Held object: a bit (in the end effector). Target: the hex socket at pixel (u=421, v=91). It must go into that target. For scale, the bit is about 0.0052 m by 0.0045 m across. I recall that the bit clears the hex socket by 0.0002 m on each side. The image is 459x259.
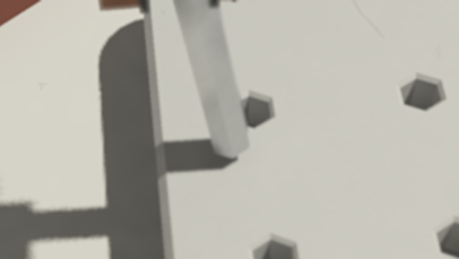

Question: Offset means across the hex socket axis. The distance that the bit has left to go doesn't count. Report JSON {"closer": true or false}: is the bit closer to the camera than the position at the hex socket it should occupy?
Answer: {"closer": true}
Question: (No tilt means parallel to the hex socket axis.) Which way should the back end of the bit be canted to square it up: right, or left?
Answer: It should be canted right.
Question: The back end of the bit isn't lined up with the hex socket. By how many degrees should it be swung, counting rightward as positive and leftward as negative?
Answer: +9°
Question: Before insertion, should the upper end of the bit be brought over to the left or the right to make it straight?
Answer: right
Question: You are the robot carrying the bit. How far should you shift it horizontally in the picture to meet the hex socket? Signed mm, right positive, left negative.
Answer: +22.7 mm
